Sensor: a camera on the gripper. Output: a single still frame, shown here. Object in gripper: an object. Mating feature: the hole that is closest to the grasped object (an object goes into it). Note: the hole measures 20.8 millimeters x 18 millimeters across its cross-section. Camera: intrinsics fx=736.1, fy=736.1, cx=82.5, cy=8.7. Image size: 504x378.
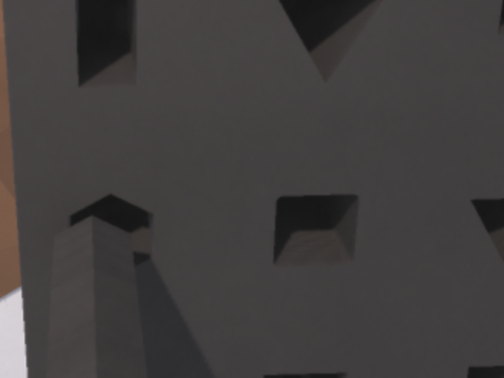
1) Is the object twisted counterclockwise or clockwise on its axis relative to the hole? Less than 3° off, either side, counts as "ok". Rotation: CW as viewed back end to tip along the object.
ok
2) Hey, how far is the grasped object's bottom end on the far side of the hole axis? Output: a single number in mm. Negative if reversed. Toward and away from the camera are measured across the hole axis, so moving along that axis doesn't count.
0
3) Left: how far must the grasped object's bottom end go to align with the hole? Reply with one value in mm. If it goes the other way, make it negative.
-4
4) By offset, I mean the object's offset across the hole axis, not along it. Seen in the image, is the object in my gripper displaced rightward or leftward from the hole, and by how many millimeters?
Leftward, 4 mm
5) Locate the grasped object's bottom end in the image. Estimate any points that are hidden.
[92, 252]
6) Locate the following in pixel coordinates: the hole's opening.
[111, 236]
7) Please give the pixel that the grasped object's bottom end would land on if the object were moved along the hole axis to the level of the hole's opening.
[92, 236]
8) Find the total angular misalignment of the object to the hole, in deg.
0°
